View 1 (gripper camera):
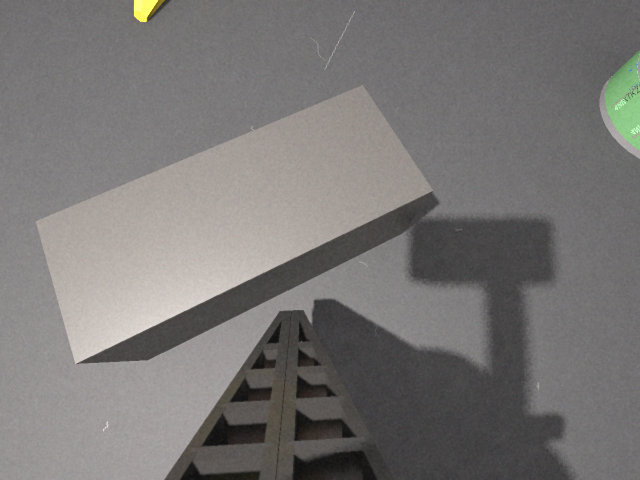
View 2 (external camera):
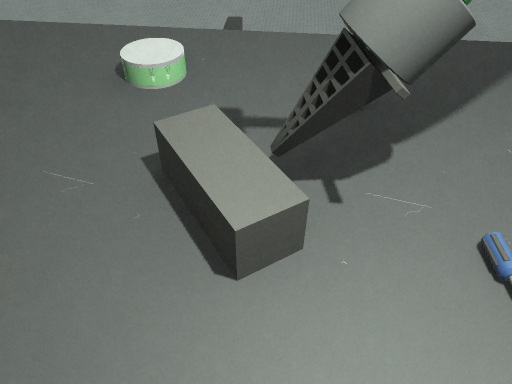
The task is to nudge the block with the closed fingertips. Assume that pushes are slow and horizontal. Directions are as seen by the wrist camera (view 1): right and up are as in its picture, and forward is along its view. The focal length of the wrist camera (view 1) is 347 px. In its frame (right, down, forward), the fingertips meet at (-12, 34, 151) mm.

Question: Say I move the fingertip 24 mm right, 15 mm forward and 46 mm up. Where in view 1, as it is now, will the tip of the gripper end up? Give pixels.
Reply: (345, 216)

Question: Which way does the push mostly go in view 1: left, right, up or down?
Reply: up

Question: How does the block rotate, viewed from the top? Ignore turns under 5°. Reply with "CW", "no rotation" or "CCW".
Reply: CCW

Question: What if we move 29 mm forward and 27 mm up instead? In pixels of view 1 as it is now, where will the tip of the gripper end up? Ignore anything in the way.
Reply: (296, 254)

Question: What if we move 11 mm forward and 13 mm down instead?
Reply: (294, 342)

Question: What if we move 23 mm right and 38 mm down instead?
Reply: (344, 406)

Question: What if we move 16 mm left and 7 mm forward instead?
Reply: (257, 315)

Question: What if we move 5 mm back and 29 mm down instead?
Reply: (291, 390)
